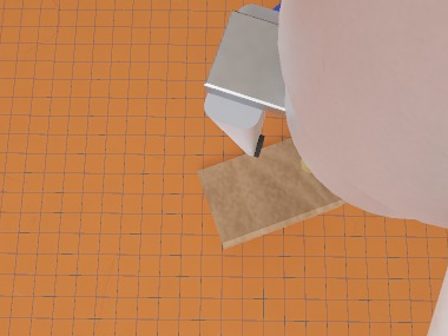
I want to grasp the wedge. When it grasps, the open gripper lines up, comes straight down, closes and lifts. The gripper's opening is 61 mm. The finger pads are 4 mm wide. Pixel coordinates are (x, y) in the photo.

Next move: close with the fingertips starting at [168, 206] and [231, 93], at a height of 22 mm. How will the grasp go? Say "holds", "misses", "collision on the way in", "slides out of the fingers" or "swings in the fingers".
misses
